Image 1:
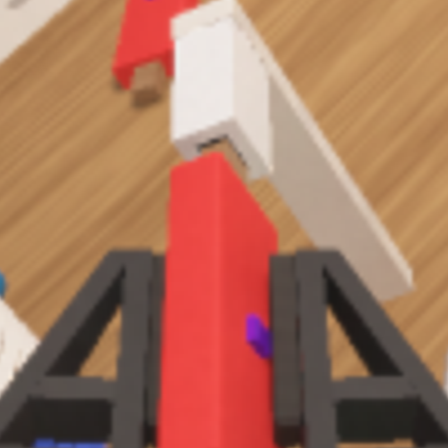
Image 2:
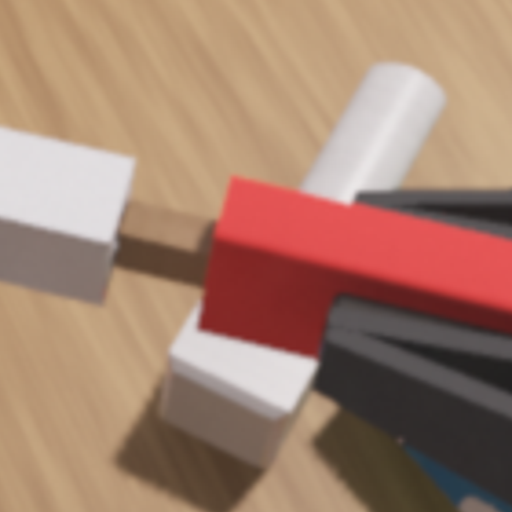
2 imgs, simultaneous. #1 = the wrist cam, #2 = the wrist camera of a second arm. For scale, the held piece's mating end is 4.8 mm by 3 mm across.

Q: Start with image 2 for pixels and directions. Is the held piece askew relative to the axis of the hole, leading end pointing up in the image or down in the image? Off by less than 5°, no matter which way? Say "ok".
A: ok
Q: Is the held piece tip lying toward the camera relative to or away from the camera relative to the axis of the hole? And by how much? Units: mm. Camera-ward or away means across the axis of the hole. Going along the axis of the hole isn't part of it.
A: away, 0.2 mm
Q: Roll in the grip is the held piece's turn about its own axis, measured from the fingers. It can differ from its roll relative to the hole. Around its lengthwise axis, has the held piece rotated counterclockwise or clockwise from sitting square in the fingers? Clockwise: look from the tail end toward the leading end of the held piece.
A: counterclockwise
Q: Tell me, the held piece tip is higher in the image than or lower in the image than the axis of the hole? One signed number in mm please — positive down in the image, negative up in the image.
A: -0.2
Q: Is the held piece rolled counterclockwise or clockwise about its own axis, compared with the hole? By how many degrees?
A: 0°
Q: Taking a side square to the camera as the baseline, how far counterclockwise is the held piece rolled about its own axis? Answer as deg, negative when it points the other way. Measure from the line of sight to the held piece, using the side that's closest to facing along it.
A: -32
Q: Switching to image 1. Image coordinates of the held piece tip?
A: [225, 158]
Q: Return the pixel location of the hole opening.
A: [222, 157]
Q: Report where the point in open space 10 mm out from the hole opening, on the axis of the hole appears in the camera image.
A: [223, 224]
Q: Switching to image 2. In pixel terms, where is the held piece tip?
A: [121, 233]
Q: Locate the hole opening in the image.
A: [118, 235]
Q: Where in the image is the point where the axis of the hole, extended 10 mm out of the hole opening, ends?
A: [253, 267]
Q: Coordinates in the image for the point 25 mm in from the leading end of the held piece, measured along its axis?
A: [463, 317]
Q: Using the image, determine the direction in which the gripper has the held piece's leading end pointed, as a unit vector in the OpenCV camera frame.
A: [-0.96, -0.25, 0.12]
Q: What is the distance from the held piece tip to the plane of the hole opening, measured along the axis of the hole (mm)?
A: 0.2 mm
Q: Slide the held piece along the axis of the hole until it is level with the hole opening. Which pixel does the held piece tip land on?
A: [119, 233]
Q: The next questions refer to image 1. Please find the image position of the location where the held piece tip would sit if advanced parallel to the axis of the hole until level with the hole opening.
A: [225, 157]
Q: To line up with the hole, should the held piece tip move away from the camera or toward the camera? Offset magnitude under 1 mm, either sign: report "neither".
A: neither
